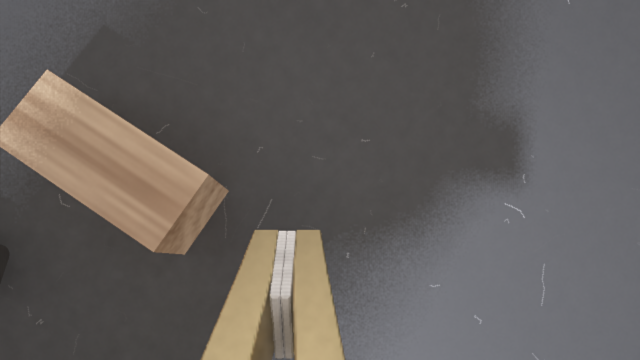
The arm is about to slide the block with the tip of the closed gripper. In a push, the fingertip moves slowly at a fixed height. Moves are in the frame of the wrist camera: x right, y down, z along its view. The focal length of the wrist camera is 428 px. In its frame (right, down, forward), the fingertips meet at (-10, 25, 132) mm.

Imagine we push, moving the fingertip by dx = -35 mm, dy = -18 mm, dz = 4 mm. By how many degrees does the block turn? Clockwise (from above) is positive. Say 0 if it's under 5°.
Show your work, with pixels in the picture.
The push goes from (288, 260) to (179, 200).
In the picture, it goes mostly left.
The center of mass is at (120, 167). Projected to the push's height, it's at (111, 163).
The push's line passes through the center of mass.
Pushing left, through the center of mass, slides it with almost no turn.
Answer: 0
